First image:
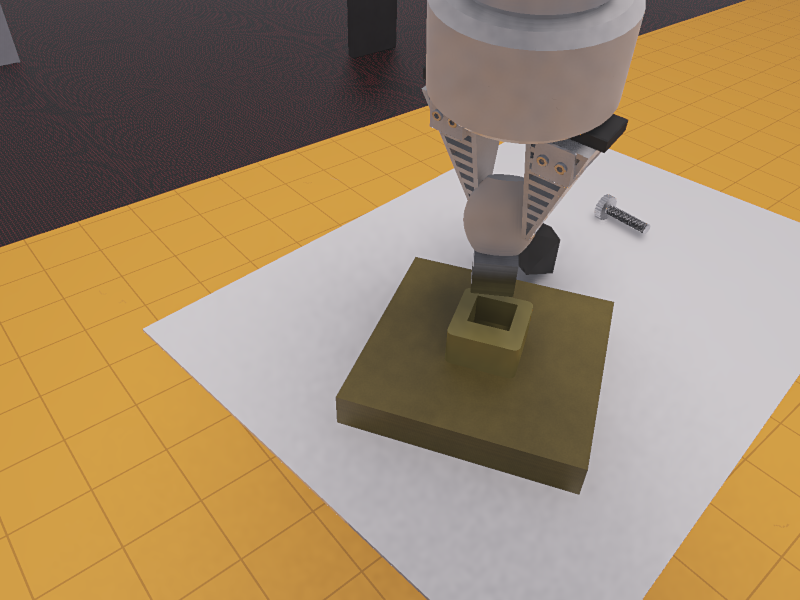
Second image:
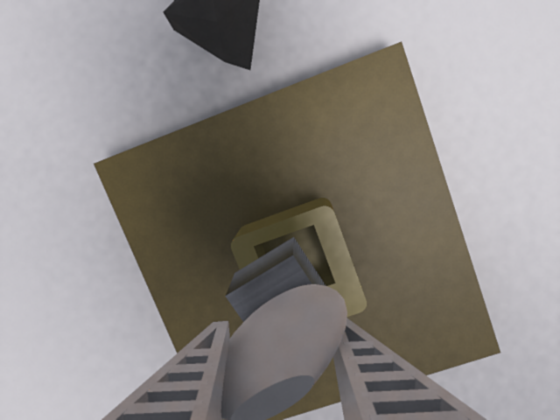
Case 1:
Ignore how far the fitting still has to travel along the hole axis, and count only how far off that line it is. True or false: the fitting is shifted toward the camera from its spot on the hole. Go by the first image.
False

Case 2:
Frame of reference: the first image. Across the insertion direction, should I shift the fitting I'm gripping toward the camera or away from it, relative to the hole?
I should shift it toward the camera.

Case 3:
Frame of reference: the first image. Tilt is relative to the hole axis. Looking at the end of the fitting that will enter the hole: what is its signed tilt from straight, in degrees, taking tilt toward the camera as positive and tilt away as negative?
-2°

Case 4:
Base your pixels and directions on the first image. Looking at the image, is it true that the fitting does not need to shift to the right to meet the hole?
No

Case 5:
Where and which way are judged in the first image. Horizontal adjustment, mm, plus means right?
3 mm

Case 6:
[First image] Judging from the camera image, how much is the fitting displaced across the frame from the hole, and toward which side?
3 mm toward the left

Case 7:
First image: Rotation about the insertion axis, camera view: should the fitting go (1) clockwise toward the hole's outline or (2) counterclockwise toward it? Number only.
1

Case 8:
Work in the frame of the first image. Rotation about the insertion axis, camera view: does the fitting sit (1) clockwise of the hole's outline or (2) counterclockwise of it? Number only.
2

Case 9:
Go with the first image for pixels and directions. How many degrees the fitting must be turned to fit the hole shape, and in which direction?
12° clockwise

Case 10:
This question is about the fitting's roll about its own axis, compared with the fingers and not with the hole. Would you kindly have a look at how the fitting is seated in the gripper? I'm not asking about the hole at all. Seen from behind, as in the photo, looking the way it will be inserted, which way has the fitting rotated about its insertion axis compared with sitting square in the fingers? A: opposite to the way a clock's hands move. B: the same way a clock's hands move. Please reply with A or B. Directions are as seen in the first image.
A

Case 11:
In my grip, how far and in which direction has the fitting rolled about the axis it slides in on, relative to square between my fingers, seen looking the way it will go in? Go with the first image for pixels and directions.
30° counterclockwise

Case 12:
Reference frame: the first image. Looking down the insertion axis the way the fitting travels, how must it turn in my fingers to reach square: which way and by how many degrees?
Clockwise, 30 degrees
